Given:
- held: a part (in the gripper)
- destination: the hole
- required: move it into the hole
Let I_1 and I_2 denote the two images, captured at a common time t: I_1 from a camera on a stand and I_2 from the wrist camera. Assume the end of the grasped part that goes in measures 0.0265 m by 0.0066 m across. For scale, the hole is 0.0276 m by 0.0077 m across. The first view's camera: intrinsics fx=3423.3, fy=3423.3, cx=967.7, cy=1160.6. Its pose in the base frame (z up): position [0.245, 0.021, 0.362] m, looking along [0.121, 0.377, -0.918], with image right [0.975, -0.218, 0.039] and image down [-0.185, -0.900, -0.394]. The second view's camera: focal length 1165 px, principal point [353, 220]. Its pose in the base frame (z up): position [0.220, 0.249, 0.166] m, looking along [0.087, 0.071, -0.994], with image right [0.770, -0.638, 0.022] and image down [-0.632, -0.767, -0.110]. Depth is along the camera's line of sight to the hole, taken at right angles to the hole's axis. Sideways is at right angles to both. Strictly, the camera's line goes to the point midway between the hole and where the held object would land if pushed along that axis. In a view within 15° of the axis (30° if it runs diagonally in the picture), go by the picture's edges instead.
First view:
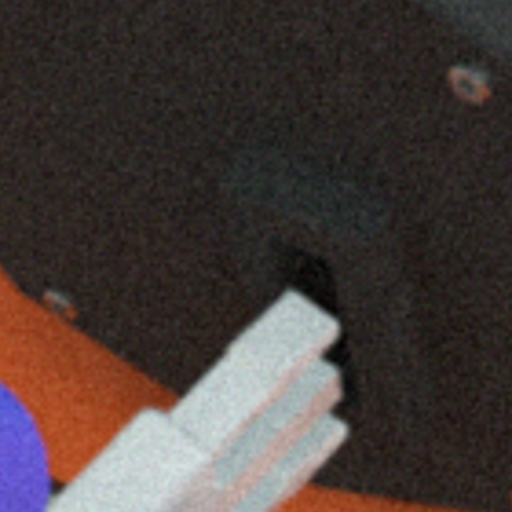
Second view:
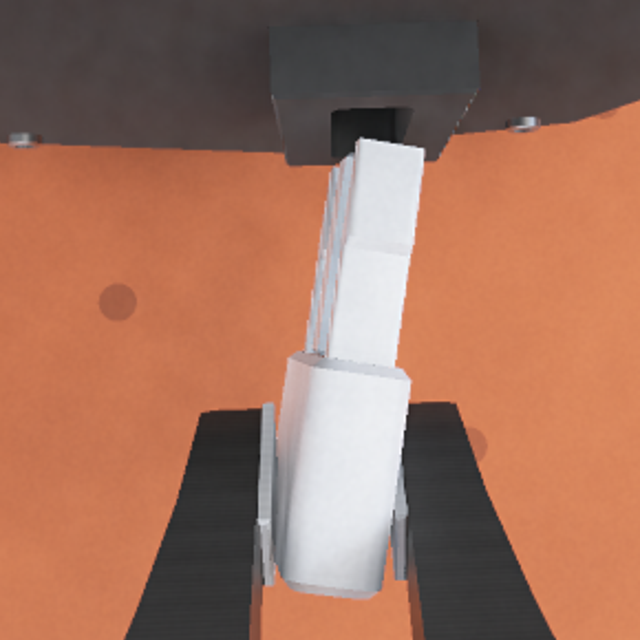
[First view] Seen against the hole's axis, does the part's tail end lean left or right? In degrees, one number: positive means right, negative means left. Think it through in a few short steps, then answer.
Tip at [318, 365]
20 mm back along its center line: [201, 486]
If it were straight, that would be at [228, 500]
The difference has a component of 30.3 px left
At about 9.5 px/mm, that's 30.3 / 9.5 = 3.2 mm
Its tail end leans asin(3.2 / 20) = 9° that way, so its tip points right
So: -9

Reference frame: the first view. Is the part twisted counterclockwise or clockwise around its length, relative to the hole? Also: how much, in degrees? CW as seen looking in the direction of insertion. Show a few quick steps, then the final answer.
Across its tip, its midline runs from [295, 348] to [341, 382]
Matched to the hole, that would run from [295, 350] to [341, 380]
So it's rolled about 7° clockwise
So: clockwise, 7°

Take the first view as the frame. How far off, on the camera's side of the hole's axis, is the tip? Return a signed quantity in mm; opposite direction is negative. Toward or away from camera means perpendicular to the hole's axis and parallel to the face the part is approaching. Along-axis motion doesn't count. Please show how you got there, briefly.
The first view: tip at [318, 365], hole at [316, 327]
The second view: tip at [374, 160], hole at [368, 135]
Let g be the gap along the axis, d the offset away from the first view's camera, and s the offset to the right in the first view
s ≈ 2.5 mm
In the first view it looks 3.3 mm out along the axis: 0.88 g + 0.47 d = 3.3
In the second view it looks 0.5 mm across the axis (right is positive): -0.47 d + 0.88 s = 0.5
Solving: g = 1.8 mm, d = 3.6 mm
So: -3.6

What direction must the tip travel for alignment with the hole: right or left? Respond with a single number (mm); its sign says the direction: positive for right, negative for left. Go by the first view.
-2.5

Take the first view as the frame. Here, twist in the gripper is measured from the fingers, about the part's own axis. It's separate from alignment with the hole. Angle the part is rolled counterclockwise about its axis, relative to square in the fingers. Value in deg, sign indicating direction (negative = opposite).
-7
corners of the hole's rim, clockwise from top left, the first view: [267, 234], [330, 260], [362, 414], [303, 389]
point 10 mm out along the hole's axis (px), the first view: [271, 394]
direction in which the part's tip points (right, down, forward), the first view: [0.58, -0.74, 0.34]
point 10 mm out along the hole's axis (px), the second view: [372, 231]
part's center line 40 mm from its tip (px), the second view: [318, 539]
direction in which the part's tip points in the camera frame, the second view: [0.14, -0.98, 0.10]
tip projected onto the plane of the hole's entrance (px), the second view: [373, 142]
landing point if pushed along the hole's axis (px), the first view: [327, 352]

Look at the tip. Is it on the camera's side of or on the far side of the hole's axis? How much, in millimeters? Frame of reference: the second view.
far side, 4.2 mm

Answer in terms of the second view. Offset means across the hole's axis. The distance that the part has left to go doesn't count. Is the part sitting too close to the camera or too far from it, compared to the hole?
Too far
